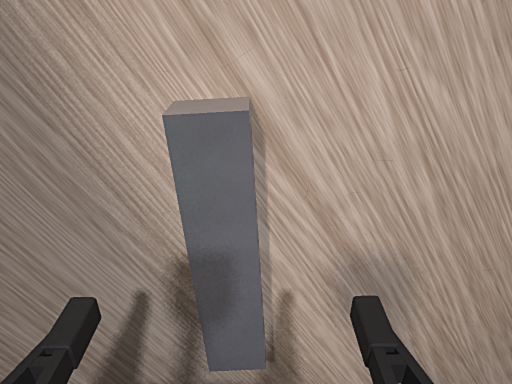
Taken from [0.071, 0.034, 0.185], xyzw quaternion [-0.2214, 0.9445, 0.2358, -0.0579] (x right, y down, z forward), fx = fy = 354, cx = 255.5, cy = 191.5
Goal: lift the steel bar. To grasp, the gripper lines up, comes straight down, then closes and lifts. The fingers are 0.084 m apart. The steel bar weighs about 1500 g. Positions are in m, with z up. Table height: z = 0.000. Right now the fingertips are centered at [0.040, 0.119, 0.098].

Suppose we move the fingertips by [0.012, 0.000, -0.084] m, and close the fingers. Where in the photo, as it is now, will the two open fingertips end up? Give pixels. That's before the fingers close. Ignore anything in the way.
[137, 182] and [293, 181]

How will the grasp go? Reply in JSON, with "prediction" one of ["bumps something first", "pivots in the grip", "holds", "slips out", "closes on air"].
{"prediction": "pivots in the grip"}
